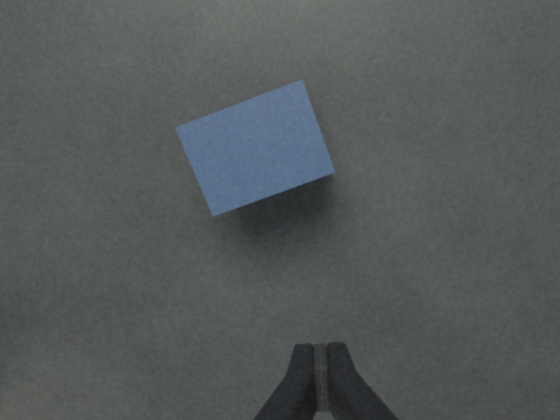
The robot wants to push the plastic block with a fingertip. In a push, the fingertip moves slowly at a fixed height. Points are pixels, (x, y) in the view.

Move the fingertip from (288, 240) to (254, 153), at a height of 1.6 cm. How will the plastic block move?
It slides, and turns clockwise by about 20° (seen from above).
